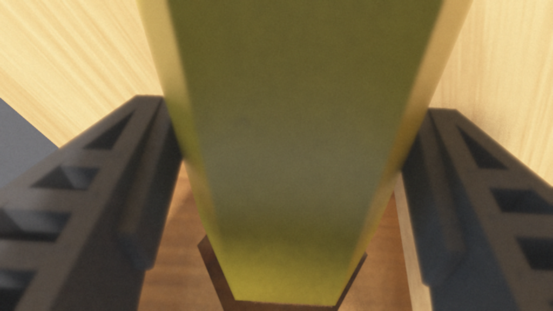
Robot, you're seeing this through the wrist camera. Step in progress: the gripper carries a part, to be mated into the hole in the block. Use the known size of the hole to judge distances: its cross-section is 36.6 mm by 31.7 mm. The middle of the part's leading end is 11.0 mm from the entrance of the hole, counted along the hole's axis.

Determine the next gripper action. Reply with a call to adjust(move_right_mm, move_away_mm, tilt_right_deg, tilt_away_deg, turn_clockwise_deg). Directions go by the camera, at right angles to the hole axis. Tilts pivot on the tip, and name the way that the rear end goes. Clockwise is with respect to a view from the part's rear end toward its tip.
adjust(-1.0, 0.0, 0, 0, 0)

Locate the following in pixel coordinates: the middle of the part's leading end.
[288, 225]

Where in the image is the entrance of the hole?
[281, 250]

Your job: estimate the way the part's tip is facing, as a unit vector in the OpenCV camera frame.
[0.00, 0.62, 0.78]

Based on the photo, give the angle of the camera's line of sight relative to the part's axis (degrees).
28.6 degrees

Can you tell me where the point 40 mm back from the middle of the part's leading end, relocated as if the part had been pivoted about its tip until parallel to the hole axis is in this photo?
[299, 53]

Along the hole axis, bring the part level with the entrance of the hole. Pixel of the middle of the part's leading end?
[286, 250]

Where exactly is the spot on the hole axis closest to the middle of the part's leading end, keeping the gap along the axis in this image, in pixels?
[283, 225]
